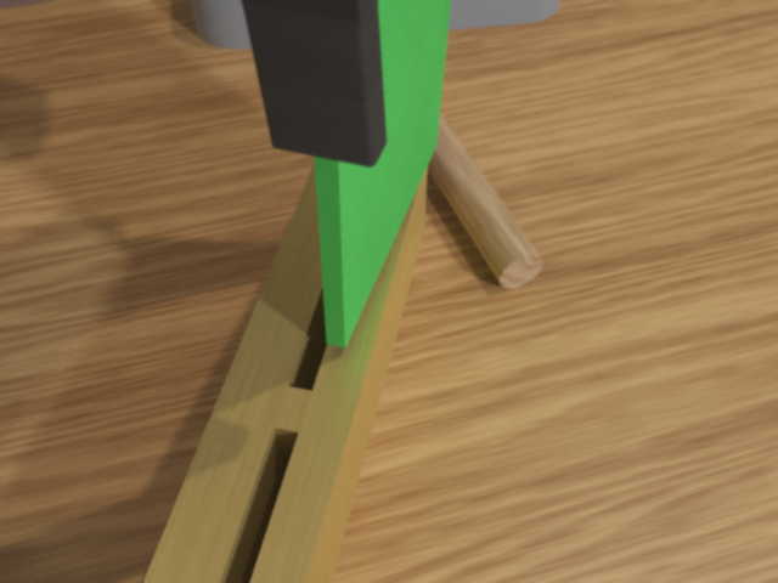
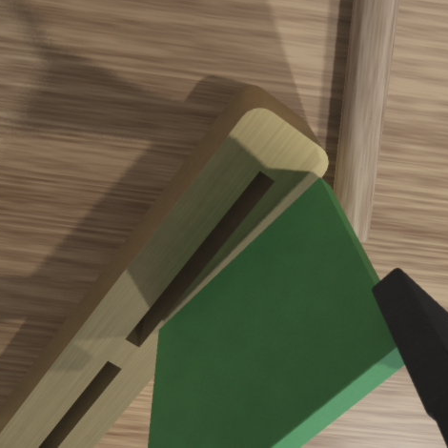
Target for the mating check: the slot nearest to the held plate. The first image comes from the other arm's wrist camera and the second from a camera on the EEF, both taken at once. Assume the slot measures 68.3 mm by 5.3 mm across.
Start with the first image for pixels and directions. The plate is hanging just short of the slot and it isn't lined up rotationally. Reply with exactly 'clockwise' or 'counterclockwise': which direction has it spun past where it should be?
clockwise

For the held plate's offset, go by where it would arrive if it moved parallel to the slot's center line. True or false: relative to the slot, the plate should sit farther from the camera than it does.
False

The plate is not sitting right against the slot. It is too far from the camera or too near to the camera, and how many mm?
Too far from the camera, by 7.0 mm.

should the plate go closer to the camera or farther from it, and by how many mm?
closer to the camera, 7.0 mm

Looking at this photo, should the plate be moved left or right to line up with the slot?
It should be moved left.

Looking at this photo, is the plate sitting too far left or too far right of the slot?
It's sitting too far right.
